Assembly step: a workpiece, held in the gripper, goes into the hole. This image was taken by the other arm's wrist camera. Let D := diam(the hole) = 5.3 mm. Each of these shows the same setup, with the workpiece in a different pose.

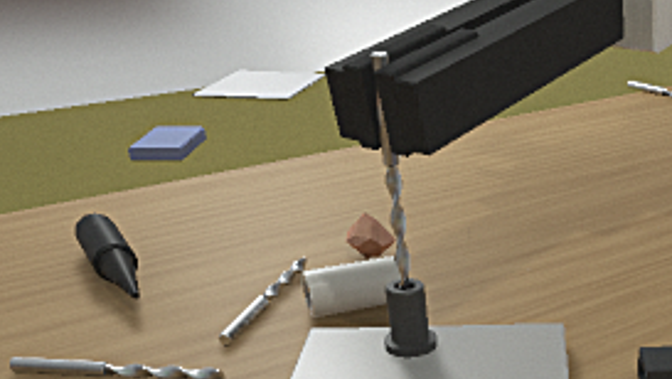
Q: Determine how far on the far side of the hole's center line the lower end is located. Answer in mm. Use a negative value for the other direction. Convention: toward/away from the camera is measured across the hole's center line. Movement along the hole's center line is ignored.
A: -0.1

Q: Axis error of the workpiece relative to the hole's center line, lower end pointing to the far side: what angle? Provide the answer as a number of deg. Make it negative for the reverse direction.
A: 0
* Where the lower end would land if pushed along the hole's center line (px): (405, 285)

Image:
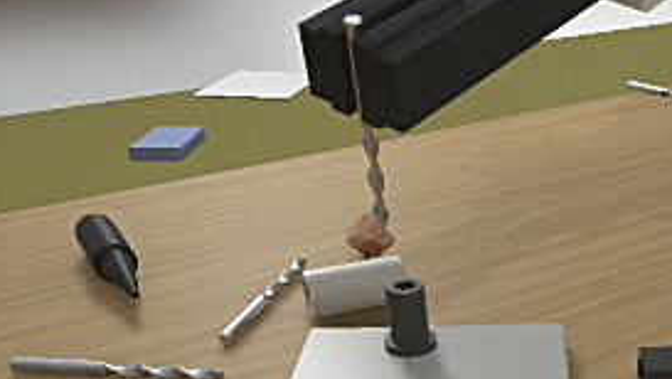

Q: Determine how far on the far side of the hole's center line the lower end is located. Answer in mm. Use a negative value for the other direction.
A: 6.0

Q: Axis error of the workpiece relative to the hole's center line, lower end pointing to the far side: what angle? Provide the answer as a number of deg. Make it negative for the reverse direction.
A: 17
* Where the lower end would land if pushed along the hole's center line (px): (388, 278)

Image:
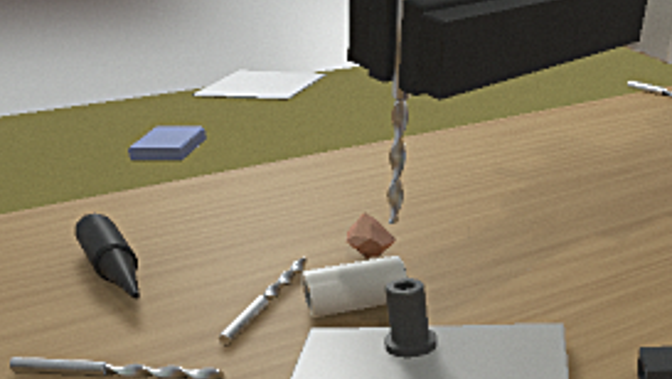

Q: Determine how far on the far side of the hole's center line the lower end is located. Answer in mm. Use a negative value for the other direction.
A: 0.9

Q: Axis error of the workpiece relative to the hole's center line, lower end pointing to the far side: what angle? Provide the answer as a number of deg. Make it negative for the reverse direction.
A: 7
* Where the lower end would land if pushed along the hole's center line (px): (400, 284)

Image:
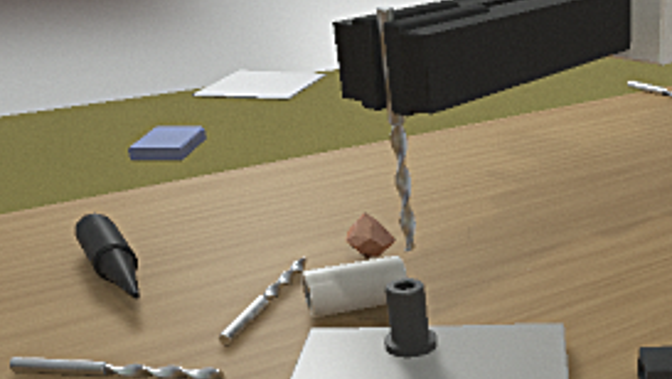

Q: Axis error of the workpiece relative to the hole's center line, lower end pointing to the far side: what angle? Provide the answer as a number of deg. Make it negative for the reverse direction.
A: 0
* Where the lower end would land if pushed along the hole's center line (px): (413, 285)

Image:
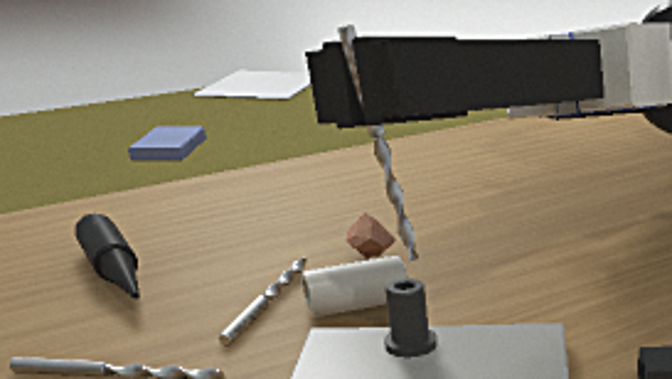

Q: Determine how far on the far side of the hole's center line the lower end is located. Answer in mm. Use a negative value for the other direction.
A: 3.2

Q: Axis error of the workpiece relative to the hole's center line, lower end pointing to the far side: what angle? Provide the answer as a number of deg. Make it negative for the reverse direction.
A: -10
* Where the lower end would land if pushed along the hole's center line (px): (416, 279)

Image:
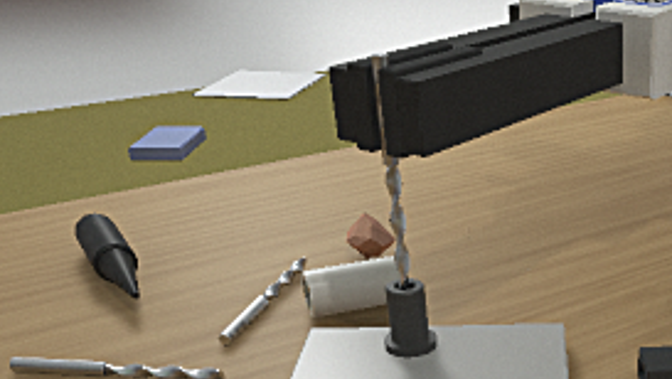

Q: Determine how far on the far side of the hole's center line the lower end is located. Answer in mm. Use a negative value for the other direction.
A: 0.0

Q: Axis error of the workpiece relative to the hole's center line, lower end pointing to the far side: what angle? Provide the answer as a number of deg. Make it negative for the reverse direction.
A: 0
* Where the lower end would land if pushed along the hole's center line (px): (404, 285)
